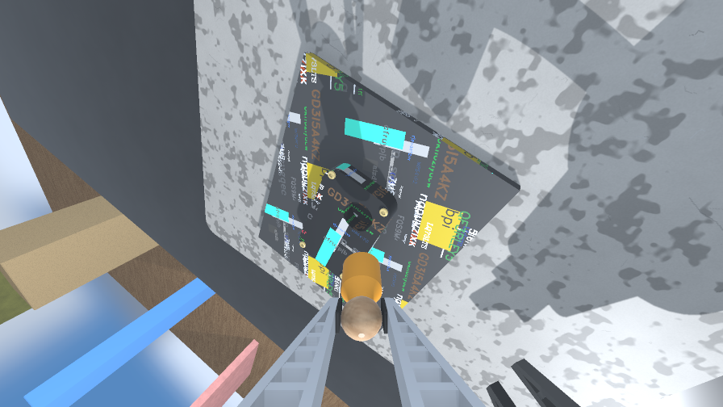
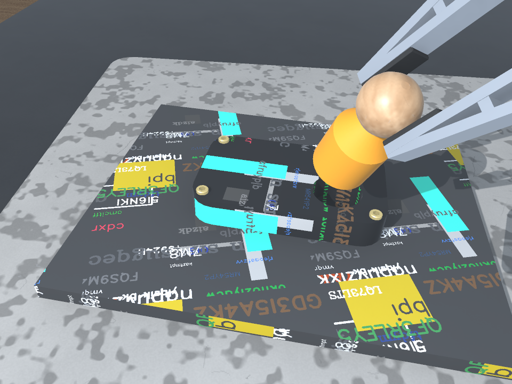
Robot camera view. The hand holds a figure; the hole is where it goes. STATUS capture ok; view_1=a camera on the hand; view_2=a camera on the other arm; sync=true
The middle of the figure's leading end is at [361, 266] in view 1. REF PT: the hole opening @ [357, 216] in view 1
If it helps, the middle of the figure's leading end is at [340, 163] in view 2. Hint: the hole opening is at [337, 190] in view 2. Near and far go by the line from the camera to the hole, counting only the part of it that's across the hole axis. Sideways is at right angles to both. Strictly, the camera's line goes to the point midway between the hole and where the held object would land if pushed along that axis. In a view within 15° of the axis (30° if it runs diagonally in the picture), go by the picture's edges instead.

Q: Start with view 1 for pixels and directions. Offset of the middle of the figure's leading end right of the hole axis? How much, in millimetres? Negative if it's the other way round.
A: 22.2
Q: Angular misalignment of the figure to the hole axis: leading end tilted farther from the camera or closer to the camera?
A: farther
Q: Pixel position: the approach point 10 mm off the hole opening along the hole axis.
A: [350, 224]
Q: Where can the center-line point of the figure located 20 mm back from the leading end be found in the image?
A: [361, 291]
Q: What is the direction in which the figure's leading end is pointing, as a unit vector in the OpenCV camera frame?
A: [0.00, -0.43, 0.90]
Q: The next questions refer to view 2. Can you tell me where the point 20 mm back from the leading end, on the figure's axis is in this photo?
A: [363, 135]
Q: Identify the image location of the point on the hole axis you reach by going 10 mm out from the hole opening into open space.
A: [340, 172]
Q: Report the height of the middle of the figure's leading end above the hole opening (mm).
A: 29.8
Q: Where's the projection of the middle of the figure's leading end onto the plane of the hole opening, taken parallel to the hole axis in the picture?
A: [328, 223]
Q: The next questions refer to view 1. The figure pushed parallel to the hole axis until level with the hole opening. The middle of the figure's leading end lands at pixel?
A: [382, 239]
